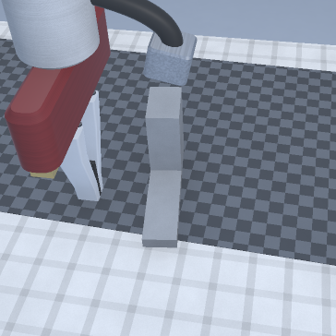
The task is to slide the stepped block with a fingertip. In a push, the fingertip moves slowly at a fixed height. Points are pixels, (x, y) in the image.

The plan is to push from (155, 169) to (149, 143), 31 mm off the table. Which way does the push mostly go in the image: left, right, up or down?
up

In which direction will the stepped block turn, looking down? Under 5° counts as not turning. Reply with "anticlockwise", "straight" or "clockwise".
clockwise
